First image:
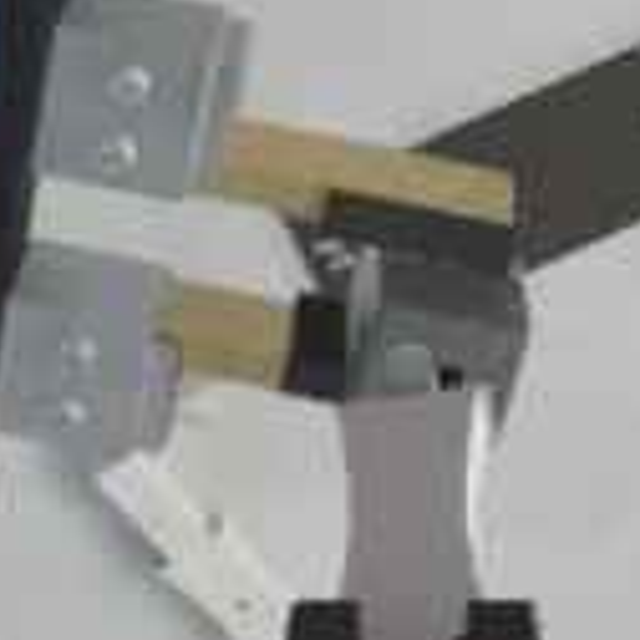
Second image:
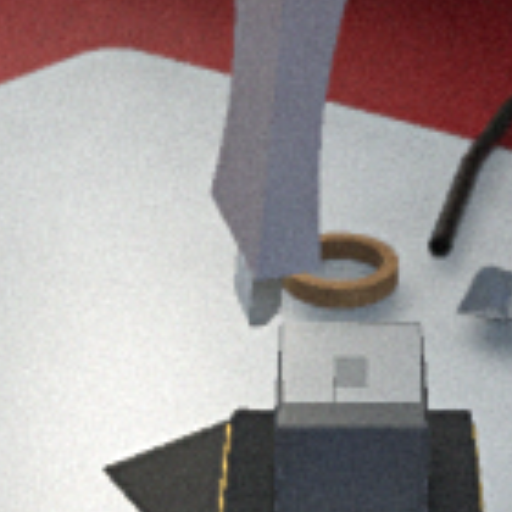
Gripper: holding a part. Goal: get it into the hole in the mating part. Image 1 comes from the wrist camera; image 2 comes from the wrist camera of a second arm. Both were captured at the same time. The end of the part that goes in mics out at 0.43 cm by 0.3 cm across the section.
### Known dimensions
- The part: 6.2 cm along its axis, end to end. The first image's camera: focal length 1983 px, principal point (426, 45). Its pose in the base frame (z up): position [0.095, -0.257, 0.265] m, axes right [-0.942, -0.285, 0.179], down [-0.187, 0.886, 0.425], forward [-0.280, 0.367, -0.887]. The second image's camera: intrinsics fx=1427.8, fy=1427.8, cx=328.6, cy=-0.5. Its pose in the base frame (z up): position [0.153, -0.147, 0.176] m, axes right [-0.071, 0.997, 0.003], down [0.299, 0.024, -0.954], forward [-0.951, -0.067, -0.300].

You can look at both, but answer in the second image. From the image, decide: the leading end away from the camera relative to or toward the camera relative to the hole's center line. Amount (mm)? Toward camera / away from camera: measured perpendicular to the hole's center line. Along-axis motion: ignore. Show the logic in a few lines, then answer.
The second image: leading end at (254, 319), hole at (351, 371)
The first image: leading end at (411, 352), hole at (439, 378)
Let g be the gap along the axis, d the offset away from the second image's camera, and s the offset to the right in the second image
s ≈ -9.1 mm
In the second image it looks 4.6 mm out along the axis: 0.76 g + 0.65 d + 0.03 s = 4.6
In the first image it looks -2.5 mm across the axis (right is positive): 0.97 d - 0.26 s = -2.5
Solving: g = 10.7 mm, d = -5.0 mm
=> Toward, 5.0 mm
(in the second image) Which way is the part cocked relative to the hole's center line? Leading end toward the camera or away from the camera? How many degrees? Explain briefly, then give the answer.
Leading end at (254, 319)
30 mm back along its center line: (282, 29)
If it were straight, that would be at (243, 27)
The difference has a component of 1.3 px toward the camera
At about 5.54 px/mm, that's 1.3 / 5.54 = 0.2 mm
Its back end leans asin(0.2 / 30) = 0° that way
=> 0°
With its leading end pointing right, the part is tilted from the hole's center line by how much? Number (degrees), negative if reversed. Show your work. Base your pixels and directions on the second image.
Leading end at (254, 319)
30 mm back along its center line: (282, 29)
If it were straight, that would be at (243, 27)
The difference has a component of 38.8 px right
At about 12.18 px/mm, that's 38.8 / 12.18 = 3.2 mm
Its back end leans asin(3.2 / 30) = 6° that way, so its leading end points left
=> -6
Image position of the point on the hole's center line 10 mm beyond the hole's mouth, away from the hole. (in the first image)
(443, 435)
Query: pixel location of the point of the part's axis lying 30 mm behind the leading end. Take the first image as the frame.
(412, 579)
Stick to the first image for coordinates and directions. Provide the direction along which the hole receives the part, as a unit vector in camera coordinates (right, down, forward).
[-0.04, -0.39, 0.92]
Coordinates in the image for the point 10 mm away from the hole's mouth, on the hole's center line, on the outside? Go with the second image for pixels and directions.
(351, 288)
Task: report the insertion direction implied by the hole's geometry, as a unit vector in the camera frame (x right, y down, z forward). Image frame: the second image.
[0.01, 0.90, 0.44]
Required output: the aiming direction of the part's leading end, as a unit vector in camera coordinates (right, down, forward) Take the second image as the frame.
[-0.10, 0.89, 0.44]
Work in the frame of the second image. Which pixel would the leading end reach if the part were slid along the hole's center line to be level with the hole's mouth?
(258, 409)
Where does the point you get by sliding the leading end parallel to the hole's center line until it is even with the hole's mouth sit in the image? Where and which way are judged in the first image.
(407, 295)
